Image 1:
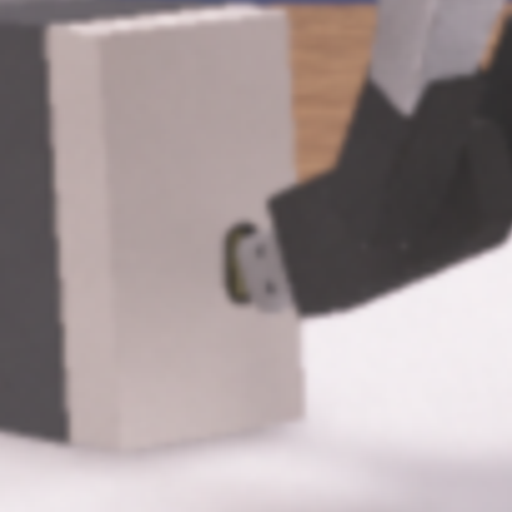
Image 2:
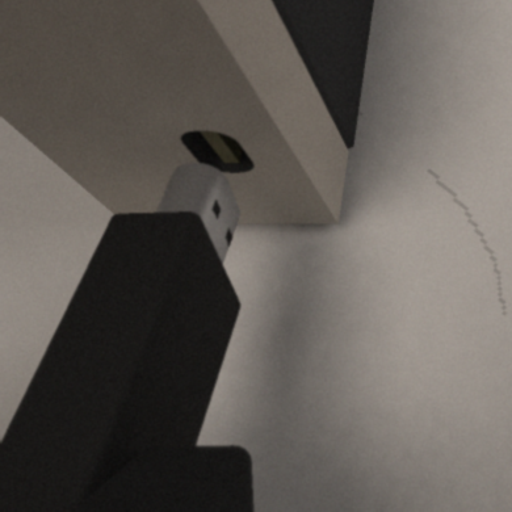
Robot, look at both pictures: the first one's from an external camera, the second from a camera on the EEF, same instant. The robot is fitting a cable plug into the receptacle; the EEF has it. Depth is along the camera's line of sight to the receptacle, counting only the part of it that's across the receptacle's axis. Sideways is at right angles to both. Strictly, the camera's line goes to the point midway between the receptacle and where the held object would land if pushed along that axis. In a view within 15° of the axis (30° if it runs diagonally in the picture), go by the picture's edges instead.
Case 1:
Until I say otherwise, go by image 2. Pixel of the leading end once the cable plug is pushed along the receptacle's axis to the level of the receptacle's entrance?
(215, 156)
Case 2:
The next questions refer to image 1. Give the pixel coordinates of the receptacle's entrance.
(243, 264)
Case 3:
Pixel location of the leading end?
(262, 275)
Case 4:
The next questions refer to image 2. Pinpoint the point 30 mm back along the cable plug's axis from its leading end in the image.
(116, 424)
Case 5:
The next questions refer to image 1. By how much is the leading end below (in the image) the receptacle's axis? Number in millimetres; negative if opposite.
1
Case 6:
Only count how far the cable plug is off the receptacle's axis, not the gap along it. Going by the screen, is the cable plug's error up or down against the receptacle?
The error is down on the screen.
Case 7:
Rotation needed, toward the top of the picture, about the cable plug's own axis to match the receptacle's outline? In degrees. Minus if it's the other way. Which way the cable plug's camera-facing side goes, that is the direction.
1
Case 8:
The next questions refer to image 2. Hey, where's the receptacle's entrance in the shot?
(218, 152)
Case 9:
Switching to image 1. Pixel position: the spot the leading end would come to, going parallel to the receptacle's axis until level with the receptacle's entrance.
(240, 272)
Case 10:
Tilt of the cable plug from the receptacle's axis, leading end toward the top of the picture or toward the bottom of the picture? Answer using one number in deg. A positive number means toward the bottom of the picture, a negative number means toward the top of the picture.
19
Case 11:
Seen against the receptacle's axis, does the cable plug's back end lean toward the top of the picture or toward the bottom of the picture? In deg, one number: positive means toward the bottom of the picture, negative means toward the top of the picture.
-19
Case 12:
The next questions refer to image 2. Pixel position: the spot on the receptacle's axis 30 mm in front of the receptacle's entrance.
(163, 408)
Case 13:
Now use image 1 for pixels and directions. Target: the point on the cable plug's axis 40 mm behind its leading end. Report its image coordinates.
(446, 193)
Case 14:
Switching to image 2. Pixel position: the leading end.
(208, 193)
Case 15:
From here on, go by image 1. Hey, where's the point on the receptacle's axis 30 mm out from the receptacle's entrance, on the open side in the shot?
(386, 283)
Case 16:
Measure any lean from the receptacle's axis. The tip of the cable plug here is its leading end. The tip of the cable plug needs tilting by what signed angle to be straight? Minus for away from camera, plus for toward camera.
+3°
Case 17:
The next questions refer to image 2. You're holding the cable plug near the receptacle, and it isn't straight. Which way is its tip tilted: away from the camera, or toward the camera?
away
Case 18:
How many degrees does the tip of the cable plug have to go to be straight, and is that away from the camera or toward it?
18°, toward the camera
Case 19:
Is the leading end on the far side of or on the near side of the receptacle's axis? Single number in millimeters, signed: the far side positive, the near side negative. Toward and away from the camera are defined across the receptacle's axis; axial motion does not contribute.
1
